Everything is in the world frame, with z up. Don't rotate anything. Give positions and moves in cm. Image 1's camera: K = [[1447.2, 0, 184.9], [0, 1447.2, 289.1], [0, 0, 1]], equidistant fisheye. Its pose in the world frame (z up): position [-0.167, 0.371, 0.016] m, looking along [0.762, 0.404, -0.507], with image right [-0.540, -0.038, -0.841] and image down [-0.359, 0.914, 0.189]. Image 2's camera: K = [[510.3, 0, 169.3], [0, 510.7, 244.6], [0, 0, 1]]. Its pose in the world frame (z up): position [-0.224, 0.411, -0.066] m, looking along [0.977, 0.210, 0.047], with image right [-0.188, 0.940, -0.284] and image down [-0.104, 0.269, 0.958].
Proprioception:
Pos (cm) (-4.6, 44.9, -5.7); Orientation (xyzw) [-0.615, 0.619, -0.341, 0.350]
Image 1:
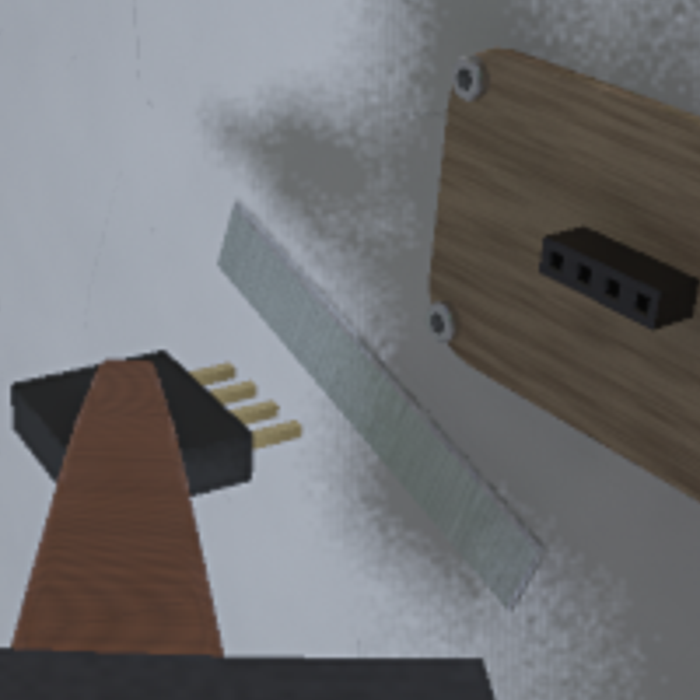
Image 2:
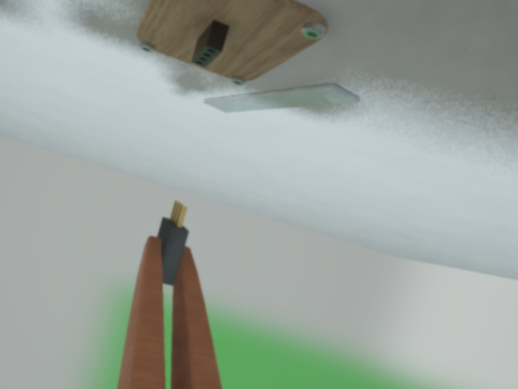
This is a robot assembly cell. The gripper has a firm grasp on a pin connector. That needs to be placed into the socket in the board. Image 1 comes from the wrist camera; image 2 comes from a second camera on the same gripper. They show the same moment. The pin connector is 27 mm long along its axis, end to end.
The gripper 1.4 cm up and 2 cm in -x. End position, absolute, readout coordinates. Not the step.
(-6.6, 44.9, -4.3)
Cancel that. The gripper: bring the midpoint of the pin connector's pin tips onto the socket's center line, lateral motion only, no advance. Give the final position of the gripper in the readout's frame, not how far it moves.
(-5.3, 44.2, -5.7)
